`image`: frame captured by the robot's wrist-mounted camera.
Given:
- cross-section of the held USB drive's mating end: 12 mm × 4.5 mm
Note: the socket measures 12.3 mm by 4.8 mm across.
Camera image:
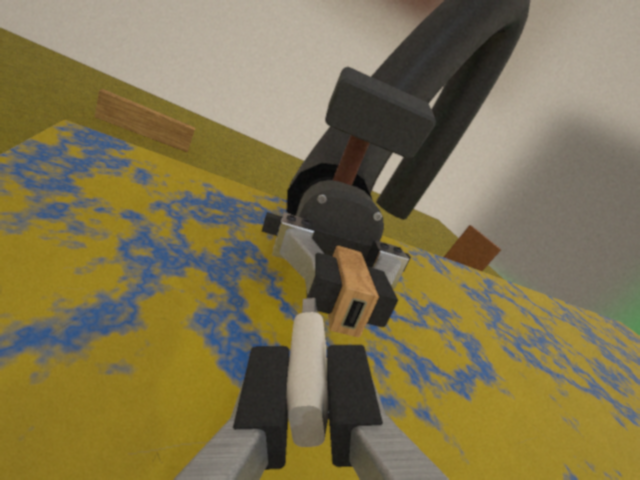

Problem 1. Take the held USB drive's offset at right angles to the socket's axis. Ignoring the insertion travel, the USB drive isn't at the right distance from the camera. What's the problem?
It's too close to the camera.
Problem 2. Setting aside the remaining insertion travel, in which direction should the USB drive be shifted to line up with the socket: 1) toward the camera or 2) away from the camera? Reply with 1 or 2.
2
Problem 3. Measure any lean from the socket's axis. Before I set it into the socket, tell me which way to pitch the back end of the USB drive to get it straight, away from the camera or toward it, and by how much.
Away from the camera by 2°
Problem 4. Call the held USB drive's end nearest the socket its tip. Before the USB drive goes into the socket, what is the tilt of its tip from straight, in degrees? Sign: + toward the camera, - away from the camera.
-2°
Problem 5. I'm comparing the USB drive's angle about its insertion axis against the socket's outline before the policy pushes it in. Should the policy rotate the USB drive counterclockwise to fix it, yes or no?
No.
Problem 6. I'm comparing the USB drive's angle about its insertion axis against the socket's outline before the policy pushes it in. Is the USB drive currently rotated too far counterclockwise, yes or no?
Yes.
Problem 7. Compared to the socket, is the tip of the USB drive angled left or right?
Right.
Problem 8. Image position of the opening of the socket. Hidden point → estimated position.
x=353, y=314
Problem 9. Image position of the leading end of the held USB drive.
x=310, y=311
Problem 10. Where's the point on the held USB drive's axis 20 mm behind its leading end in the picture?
x=309, y=348
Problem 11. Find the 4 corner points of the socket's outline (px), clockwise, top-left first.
x=353, y=299, x=365, y=302, x=353, y=327, x=342, y=325
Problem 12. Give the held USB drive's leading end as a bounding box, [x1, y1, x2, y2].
[303, 297, 318, 325]
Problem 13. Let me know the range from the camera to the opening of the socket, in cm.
12.4 cm
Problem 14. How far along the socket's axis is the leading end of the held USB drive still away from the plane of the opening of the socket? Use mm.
2 mm
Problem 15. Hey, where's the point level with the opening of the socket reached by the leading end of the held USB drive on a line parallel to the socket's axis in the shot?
x=310, y=308
